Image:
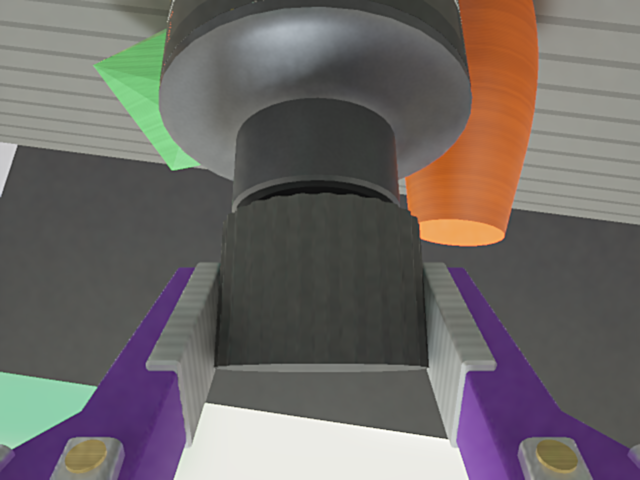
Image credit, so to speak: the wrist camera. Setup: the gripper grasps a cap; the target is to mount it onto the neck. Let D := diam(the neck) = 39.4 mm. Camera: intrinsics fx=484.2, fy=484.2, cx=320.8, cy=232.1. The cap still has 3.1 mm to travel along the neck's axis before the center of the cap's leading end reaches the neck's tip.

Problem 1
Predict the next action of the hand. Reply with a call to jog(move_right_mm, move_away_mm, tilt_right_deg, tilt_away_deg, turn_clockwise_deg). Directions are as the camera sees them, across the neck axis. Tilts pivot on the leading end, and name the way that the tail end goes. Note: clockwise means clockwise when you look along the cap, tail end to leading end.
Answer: jog(-1.1, -0.2, 1, -4, 0)

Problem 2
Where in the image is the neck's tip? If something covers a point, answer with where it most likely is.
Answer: (316, 217)

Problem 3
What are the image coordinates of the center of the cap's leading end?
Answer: (321, 230)

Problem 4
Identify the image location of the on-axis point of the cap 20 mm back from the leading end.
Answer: (321, 316)

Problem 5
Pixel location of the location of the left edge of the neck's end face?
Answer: (236, 218)

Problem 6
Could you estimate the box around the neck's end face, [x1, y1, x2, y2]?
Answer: [235, 180, 396, 245]

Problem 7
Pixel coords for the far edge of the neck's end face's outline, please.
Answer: (316, 245)

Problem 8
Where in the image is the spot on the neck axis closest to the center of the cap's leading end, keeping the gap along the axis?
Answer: (316, 229)

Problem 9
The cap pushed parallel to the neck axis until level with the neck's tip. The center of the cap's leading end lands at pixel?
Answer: (321, 217)

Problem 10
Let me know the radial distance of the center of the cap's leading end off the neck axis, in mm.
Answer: 1.2
